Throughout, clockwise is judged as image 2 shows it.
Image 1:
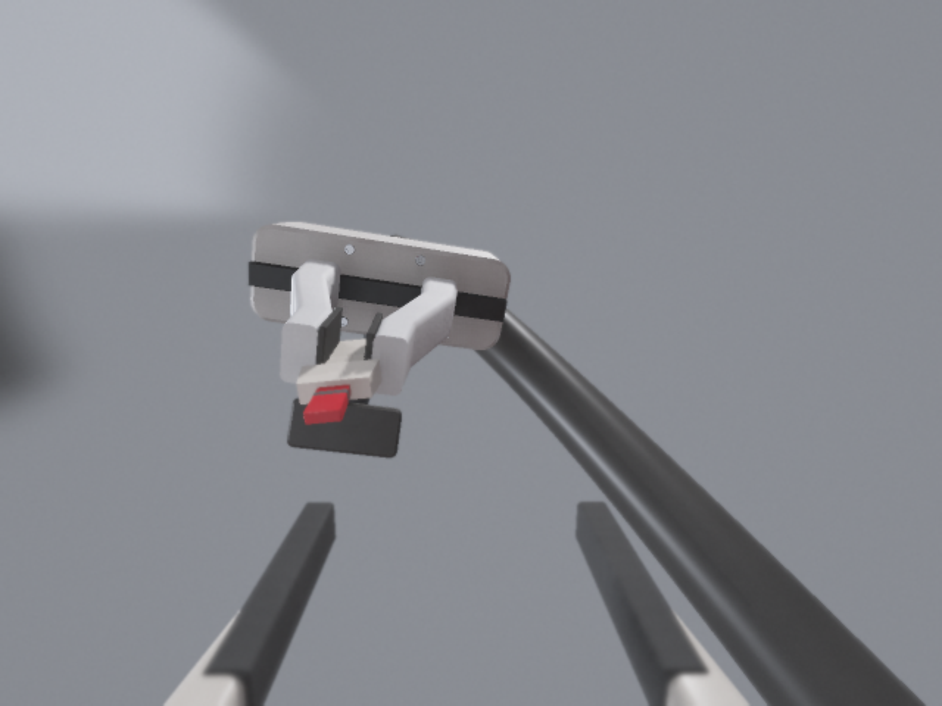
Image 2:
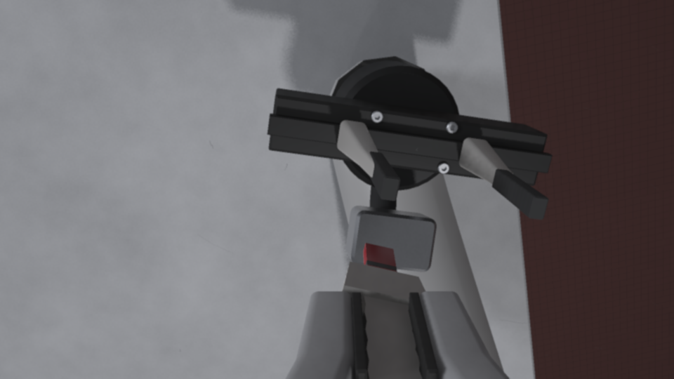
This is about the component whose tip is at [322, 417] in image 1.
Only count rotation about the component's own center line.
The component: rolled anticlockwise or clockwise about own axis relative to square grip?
clockwise
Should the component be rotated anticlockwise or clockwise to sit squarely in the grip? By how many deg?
anticlockwise, 13 degrees
